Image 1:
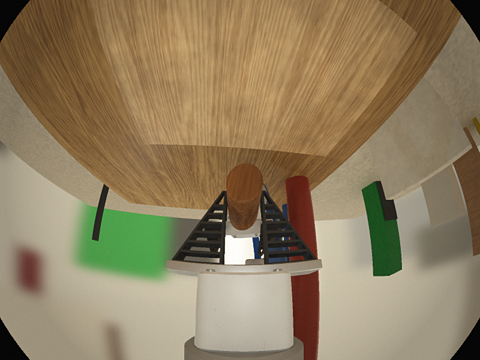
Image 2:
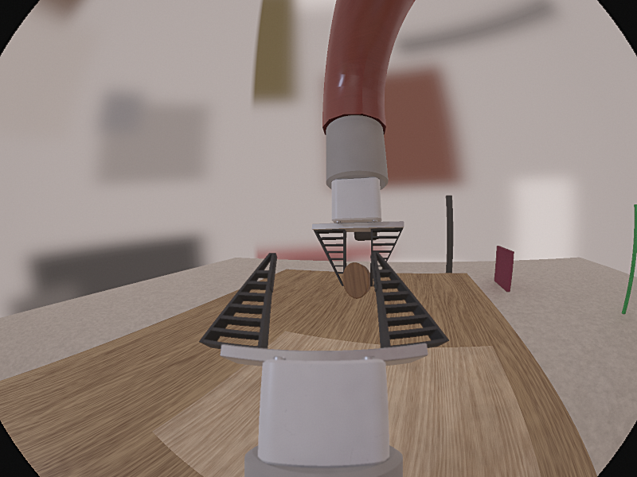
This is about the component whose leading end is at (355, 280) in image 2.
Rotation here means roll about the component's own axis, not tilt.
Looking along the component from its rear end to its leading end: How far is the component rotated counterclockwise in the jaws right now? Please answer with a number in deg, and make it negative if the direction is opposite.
-9
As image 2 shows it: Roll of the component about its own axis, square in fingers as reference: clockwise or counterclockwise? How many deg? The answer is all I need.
Counterclockwise, 9°
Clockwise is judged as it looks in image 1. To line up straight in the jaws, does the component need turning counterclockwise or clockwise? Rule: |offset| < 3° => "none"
Counterclockwise
